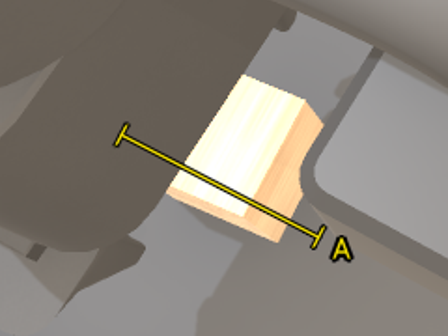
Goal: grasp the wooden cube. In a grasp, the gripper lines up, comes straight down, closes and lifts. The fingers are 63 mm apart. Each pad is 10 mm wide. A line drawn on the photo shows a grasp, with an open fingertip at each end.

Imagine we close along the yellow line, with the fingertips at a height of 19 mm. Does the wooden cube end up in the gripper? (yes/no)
yes
